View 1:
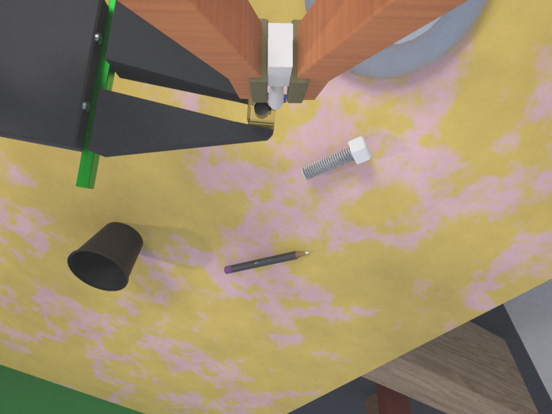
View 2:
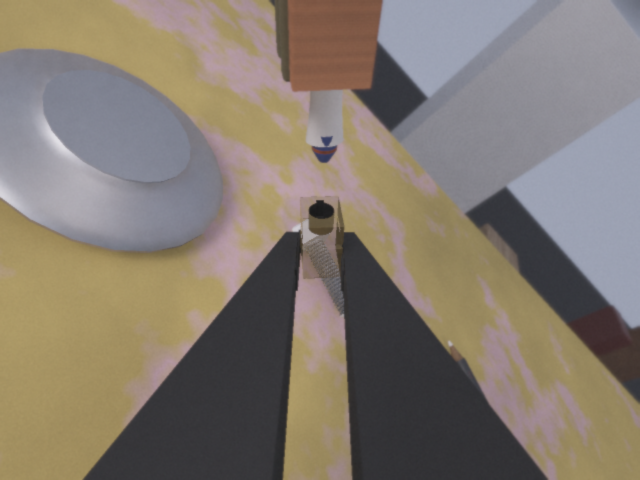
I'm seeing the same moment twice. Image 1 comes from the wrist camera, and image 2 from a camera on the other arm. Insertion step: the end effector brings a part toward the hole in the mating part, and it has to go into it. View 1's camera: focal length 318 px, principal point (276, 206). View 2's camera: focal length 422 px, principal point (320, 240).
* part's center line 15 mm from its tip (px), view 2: (325, 111)
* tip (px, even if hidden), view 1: (275, 103)
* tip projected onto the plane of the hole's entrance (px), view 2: (322, 195)
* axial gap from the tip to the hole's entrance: 13.0 mm
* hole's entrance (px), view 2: (321, 210)
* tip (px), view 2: (323, 160)

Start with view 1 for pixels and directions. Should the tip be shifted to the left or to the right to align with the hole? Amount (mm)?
left, 6.9 mm
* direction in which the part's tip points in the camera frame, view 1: [-0.03, -0.01, 1.00]
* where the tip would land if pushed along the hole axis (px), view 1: (274, 111)
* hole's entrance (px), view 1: (261, 108)
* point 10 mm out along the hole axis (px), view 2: (322, 183)
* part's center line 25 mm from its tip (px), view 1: (277, 82)
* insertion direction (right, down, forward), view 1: [-0.03, -0.01, 1.00]

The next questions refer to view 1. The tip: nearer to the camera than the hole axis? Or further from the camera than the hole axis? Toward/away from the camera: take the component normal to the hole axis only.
nearer
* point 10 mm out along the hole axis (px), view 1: (261, 101)

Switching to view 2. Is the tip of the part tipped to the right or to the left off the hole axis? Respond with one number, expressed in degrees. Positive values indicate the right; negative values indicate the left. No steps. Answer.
0
